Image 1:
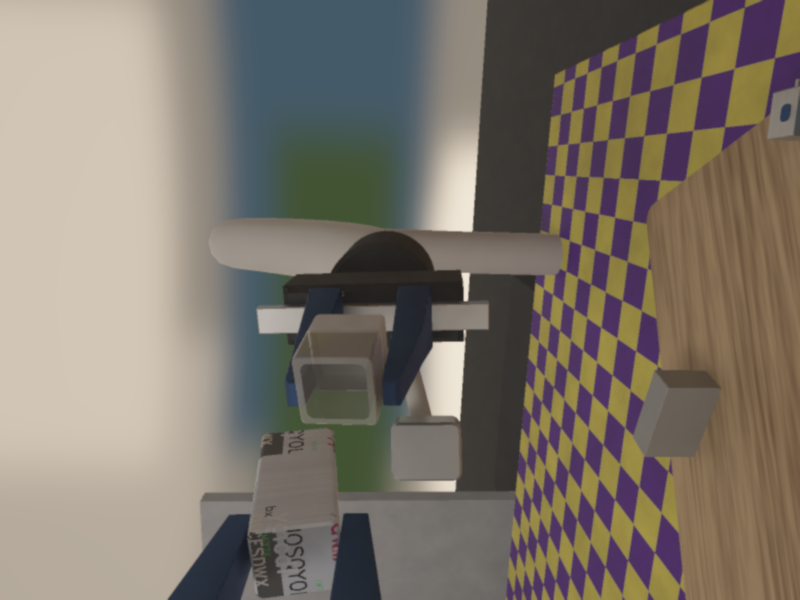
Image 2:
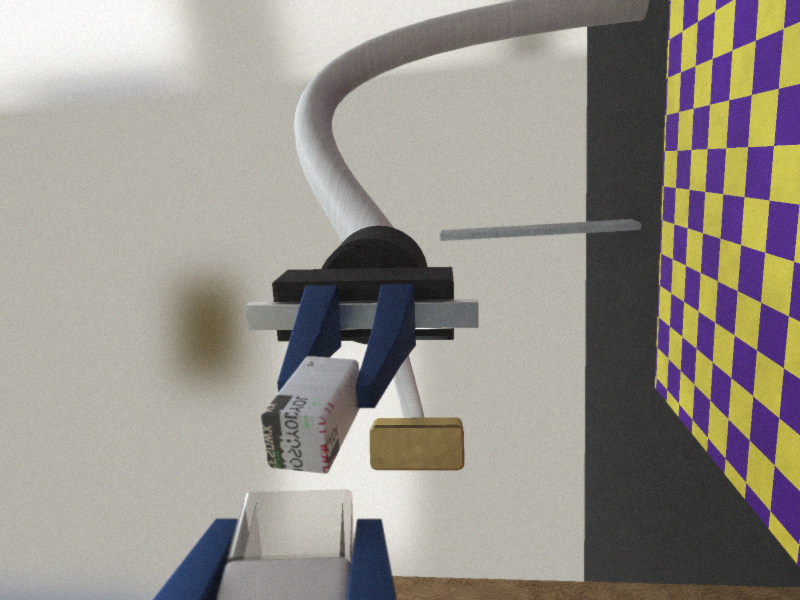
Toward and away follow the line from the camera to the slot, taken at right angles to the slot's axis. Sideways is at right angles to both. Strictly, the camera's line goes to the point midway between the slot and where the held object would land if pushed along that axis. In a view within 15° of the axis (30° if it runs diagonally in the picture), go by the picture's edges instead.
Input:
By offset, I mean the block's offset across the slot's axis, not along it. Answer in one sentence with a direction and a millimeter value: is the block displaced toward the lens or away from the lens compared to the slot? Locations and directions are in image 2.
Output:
It is displaced 3.3 mm toward the lens.

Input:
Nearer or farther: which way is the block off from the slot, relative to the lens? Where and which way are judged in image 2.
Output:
Nearer

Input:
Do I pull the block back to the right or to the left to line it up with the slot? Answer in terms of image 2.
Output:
right

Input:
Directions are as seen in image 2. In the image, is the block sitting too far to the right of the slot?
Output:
No

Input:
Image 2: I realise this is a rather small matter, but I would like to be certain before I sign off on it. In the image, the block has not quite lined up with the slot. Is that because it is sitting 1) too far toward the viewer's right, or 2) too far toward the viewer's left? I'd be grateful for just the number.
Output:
2

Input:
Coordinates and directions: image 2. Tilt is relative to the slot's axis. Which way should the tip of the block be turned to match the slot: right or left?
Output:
Right

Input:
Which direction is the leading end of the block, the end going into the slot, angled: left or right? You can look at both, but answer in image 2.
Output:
left

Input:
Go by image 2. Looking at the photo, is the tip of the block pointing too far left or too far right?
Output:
It's pointing too far left.
